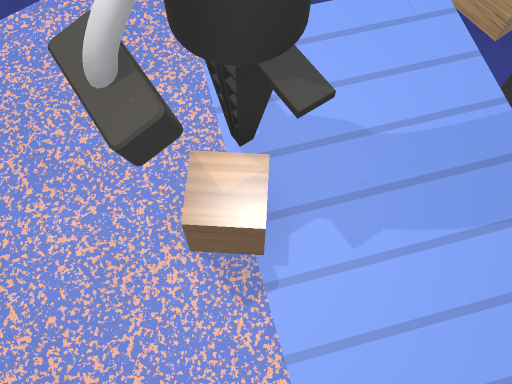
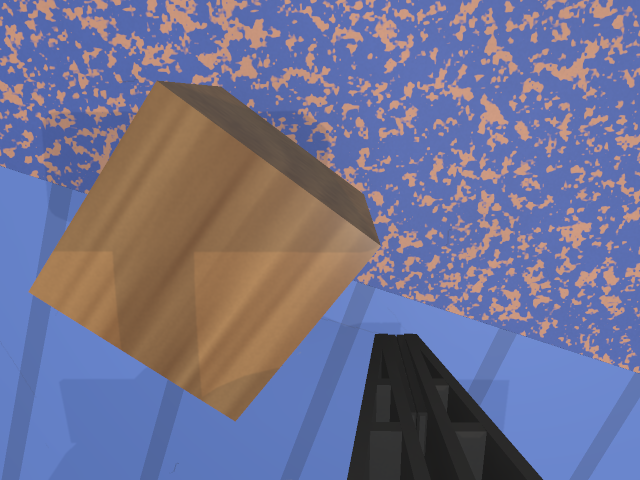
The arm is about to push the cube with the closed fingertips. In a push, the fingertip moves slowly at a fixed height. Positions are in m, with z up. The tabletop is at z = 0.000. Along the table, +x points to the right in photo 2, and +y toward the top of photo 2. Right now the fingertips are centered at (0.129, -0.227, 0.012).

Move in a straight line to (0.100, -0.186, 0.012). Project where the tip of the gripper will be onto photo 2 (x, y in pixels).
(296, 218)

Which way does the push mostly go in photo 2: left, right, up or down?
up

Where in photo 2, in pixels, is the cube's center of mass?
(227, 234)

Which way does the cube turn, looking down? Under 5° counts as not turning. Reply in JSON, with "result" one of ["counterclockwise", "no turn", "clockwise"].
{"result": "counterclockwise"}

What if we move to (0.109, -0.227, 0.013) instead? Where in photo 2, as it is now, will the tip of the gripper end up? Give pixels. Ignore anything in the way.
(330, 352)

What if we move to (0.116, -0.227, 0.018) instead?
(352, 362)

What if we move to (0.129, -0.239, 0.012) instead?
(395, 386)
